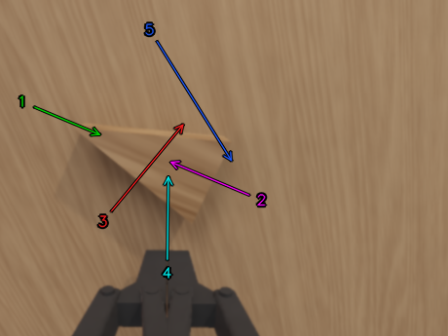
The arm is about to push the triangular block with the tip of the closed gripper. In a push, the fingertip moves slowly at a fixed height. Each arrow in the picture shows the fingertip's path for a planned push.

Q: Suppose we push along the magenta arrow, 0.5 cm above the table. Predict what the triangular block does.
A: It slides along with almost no turn.
